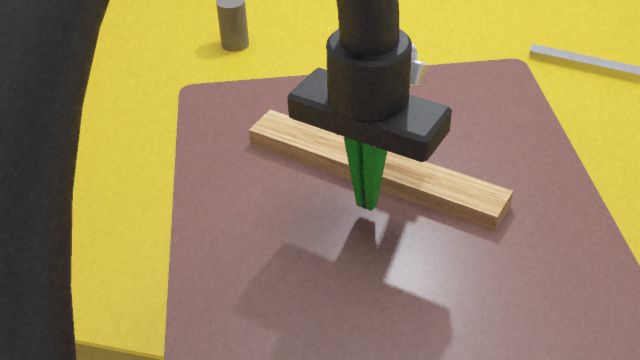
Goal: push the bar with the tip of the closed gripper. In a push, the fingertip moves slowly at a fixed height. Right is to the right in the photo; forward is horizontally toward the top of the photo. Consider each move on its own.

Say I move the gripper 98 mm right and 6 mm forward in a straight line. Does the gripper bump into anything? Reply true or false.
true

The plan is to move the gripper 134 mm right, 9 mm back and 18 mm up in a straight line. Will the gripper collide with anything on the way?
No.

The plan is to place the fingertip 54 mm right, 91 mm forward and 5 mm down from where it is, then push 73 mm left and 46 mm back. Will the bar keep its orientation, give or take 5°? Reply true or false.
true

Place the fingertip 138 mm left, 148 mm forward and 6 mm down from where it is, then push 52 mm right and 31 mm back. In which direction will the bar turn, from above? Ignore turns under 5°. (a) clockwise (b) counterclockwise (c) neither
c
